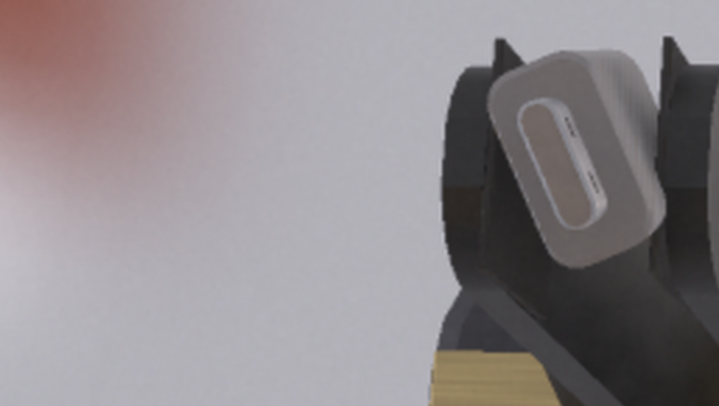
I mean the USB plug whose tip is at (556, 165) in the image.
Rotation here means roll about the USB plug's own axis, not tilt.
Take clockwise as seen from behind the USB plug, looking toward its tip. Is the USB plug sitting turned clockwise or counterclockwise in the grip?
Clockwise
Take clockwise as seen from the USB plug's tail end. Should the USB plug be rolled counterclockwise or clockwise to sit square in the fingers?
Counterclockwise
